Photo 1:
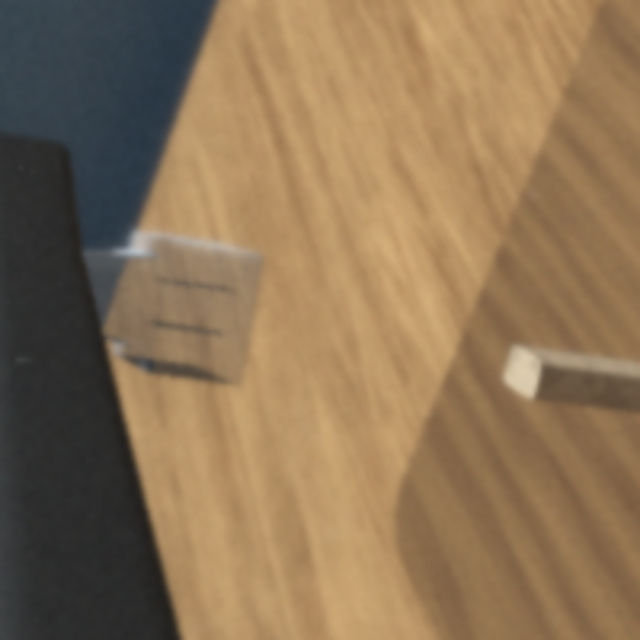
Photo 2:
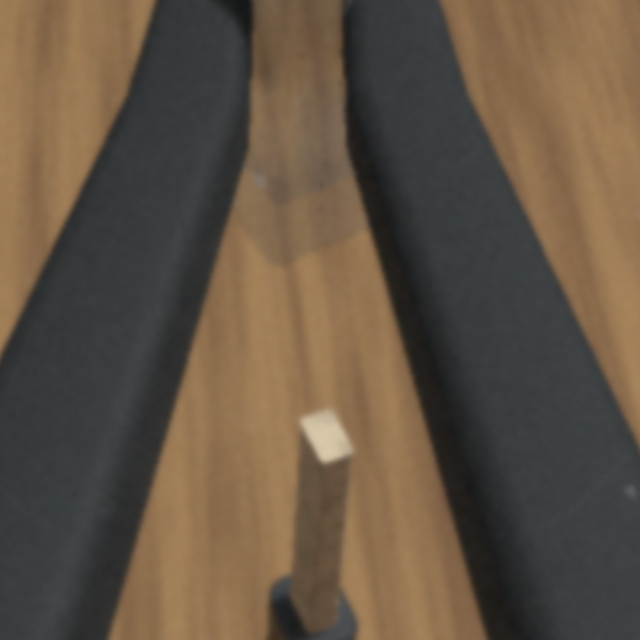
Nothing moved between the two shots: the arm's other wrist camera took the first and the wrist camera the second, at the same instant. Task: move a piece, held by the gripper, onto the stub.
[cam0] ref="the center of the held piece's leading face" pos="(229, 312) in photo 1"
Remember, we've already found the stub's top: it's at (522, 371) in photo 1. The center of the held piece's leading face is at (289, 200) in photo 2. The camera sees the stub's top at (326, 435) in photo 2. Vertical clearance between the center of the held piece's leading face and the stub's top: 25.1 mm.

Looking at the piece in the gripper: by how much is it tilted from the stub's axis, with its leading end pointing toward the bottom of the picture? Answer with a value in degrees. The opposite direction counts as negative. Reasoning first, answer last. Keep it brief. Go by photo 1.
Leading end at (229, 312)
10 mm back along its center line: (129, 298)
If it were straight, that would be at (129, 298)
The difference has a component of 0.0 px toward the bottom of the picture
At about 10.62 px/mm, that's 0.0 / 10.62 = 0.0 mm
Its tail end leans asin(0.0 / 10) = 0° that way
Answer: 0

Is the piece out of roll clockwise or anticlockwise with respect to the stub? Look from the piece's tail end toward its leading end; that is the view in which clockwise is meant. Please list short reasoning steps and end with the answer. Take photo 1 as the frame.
Across its leading end, its midline runs from (219, 375) to (240, 248)
Matched to the stub, that would run from (216, 374) to (242, 249)
So it's rolled about 7° anticlockwise
Answer: Anticlockwise

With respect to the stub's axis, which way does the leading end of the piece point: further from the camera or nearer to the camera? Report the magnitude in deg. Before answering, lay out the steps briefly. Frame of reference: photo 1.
If it were straight, the piece would be seen about 71° from end-on
It's seen about 71° from end-on
Its tail end leans 71 - 71 = 0°
Answer: 0°

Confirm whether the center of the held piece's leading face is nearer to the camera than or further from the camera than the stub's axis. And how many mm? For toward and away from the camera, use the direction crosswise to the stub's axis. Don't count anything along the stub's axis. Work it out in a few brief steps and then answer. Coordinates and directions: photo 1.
Photo 1: leading end at (229, 312), stub at (522, 371)
Photo 2: leading end at (289, 200), stub at (326, 435)
Let g be the gap along the axis, d the offset away from photo 1's camera, and s the offset downward in photo 1
s ≈ -1.7 mm
In photo 1 it looks 27.3 mm out along the axis: 0.88 g + 0.47 d = 27.3
In photo 2 it looks -5.7 mm across the axis (right is positive): -0.64 d - 0.77 s = -5.7
Solving: g = 25.2 mm, d = 11.0 mm
Answer: 11.0 mm further

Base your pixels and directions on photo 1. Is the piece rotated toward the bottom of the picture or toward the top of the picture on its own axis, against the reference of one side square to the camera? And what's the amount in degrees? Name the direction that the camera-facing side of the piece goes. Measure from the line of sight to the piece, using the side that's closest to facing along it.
4° down
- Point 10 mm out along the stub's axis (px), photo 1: (422, 357)
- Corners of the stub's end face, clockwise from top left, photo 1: (512, 343), (542, 361), (533, 400), (503, 381)
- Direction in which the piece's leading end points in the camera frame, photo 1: [0.97, 0.14, 0.21]
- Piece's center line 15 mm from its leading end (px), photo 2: (294, 90)
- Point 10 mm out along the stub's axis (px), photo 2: (331, 375)
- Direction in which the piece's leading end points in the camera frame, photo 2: [-0.04, 0.76, 0.65]
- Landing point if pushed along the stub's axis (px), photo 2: (281, 360)
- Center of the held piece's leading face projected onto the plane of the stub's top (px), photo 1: (470, 346)

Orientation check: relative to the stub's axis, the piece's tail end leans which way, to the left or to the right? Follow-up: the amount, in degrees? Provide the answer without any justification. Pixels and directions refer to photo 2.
0°

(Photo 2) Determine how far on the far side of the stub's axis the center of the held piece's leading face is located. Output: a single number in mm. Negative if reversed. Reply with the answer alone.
9.7

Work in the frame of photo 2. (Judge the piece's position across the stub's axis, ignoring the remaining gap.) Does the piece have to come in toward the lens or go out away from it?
in
